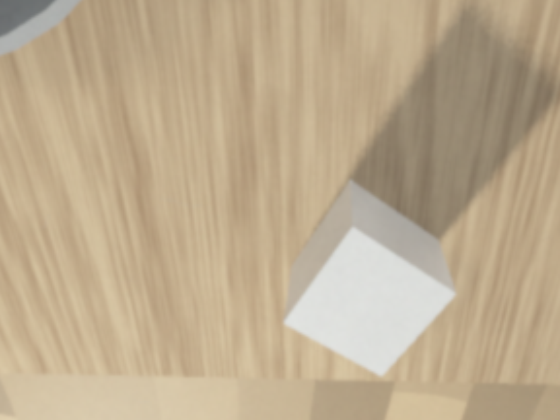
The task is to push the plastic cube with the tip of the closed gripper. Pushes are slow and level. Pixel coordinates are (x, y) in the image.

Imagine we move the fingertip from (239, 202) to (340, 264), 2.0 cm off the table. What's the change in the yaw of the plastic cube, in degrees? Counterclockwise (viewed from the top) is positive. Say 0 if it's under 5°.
0
